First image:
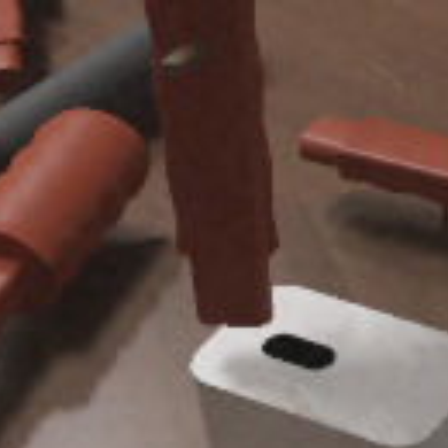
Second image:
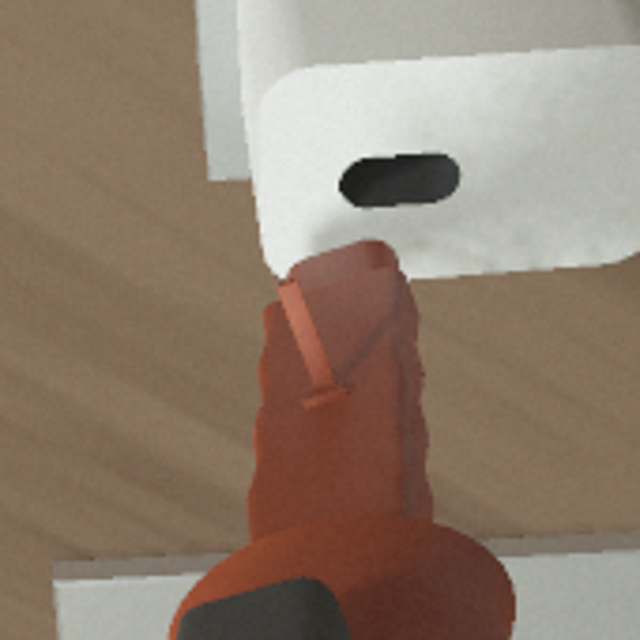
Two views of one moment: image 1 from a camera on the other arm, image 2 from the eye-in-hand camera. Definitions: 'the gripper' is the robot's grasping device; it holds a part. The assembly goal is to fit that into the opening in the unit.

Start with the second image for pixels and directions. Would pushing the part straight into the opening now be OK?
Not yet. Tilt the part's tail end 4° right and 14° away from the camera, pivoting on its leading end. Twist it 17° clockwise, as seen from its tail end. Shift the part 6.8 mm right and 3.7 mm toward the camera. Then guide it straight in.
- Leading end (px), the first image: (236, 319)
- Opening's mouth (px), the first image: (299, 351)
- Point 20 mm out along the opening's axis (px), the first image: (281, 218)
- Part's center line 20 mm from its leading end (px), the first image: (218, 162)
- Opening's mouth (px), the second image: (399, 180)
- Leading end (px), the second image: (341, 271)
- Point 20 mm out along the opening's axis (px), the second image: (434, 320)
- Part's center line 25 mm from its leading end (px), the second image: (341, 407)
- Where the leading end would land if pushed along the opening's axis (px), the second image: (333, 229)
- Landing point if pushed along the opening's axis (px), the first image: (242, 359)
